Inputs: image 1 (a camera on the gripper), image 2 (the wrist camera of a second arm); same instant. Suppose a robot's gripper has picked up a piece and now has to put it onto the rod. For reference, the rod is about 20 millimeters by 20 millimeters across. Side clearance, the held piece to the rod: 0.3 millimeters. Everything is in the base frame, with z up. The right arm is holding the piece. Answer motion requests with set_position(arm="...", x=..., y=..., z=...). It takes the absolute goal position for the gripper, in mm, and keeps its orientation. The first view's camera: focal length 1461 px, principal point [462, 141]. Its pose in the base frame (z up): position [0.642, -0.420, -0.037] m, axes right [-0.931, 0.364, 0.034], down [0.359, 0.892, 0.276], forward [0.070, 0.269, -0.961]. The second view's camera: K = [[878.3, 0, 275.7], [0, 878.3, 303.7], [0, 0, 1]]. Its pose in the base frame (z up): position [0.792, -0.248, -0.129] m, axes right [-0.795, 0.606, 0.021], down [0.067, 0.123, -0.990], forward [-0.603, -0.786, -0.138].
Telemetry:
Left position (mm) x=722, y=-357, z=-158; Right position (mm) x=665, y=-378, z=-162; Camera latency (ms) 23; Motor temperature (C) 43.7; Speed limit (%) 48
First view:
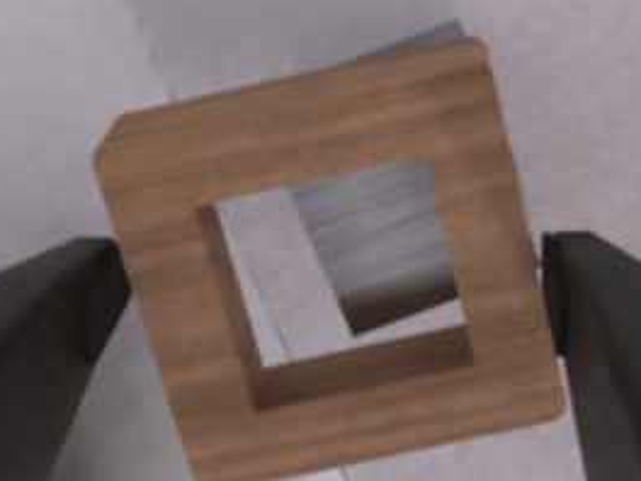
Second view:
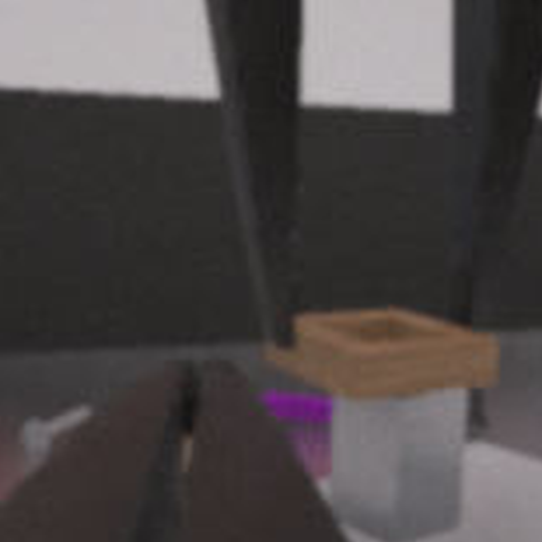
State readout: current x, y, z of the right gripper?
x=665, y=-378, z=-162
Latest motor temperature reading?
43.7 C
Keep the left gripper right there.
set_position(arm="left", x=722, y=-357, z=-158)
